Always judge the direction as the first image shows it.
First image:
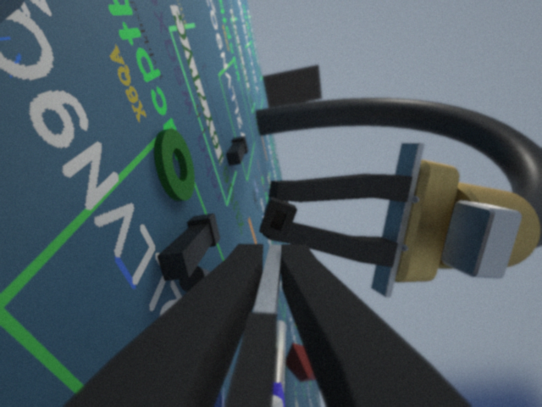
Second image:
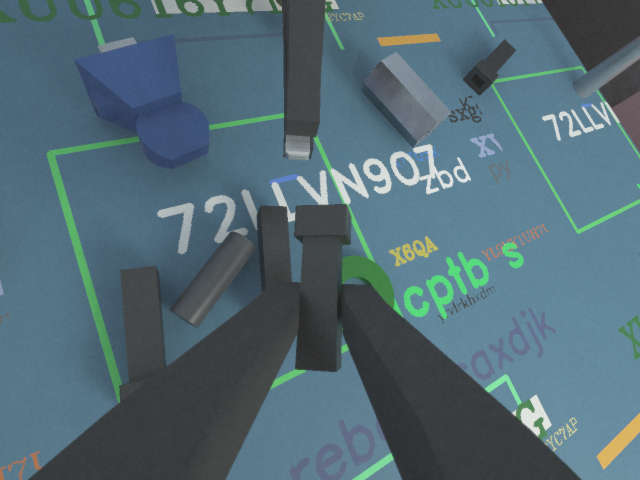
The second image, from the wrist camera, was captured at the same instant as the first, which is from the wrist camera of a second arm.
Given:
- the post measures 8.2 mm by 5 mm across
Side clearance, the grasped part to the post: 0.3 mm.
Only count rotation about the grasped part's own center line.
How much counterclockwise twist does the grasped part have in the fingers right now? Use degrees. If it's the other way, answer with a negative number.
-11
